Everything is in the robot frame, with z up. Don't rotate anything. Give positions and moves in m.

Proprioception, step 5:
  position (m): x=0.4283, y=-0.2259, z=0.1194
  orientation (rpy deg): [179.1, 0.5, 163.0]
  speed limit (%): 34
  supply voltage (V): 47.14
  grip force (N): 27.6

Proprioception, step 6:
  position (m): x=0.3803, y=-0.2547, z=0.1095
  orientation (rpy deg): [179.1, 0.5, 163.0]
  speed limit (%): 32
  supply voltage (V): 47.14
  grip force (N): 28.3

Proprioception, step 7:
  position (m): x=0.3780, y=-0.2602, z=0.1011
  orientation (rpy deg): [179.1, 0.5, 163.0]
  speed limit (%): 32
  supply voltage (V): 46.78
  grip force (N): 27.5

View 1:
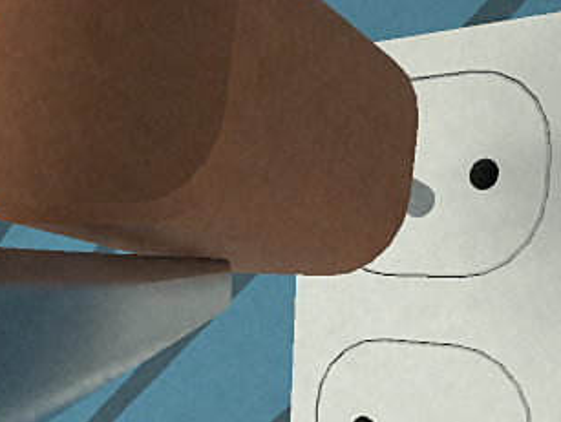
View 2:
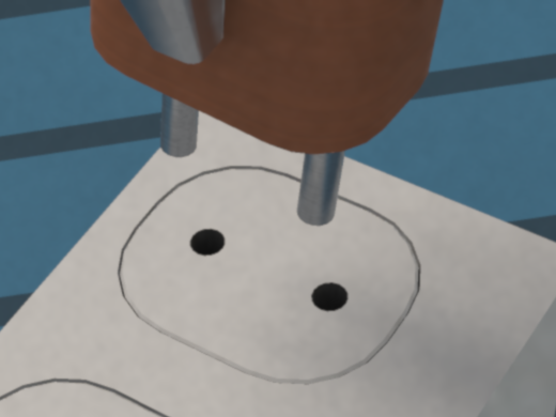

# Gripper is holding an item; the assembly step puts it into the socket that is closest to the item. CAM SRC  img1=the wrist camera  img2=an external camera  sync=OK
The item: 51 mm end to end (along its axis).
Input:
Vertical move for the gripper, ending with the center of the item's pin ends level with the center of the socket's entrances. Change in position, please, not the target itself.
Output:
x=0.0000, y=0.0000, z=-0.0241
